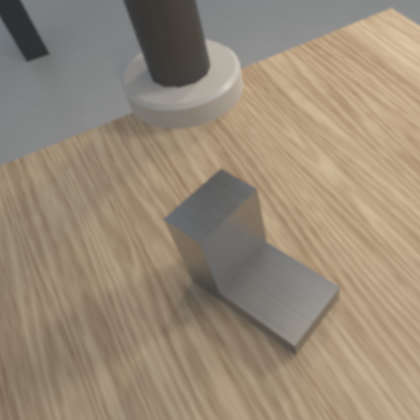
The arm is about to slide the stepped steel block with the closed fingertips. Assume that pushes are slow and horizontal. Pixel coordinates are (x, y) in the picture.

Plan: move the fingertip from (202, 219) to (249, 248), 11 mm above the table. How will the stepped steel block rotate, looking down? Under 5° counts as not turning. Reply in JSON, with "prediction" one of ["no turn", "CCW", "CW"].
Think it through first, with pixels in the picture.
In the picture, it goes mostly right.
The center of mass is at (240, 256). Projected to the push's height, it's at (243, 266).
The push's line passes above the center of mass.
Pushing right, above the center of mass, turns it clockwise.
Answer: {"prediction": "CW"}
